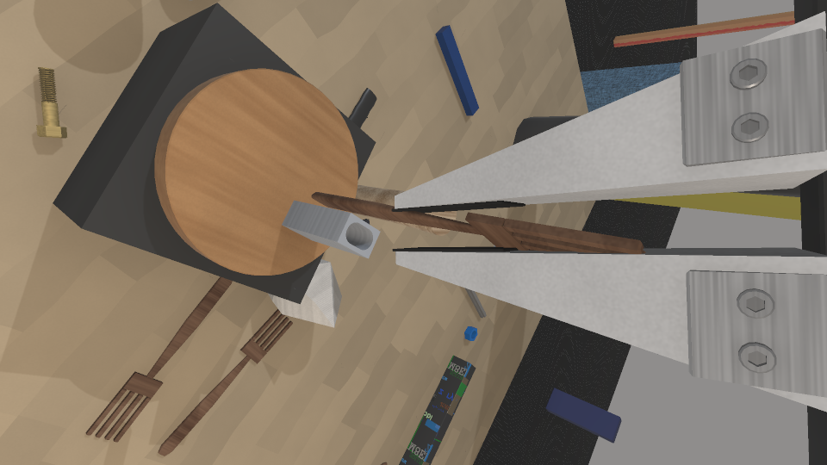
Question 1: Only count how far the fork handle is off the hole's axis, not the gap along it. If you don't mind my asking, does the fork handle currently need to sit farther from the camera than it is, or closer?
farther

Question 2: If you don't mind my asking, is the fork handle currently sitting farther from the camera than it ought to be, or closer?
closer

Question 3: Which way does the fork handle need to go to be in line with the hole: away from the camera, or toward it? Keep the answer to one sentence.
It needs to go away from the camera.

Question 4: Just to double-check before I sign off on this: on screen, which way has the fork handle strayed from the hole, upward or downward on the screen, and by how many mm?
Upward, 10.8 mm

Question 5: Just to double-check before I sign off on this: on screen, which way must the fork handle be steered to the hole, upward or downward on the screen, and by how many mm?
Downward, 10.8 mm

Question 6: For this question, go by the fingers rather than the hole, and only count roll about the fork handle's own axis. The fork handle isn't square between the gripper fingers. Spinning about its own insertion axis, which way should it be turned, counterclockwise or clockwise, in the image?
counterclockwise

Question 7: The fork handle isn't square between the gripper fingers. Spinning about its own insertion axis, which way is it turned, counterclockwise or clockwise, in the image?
clockwise
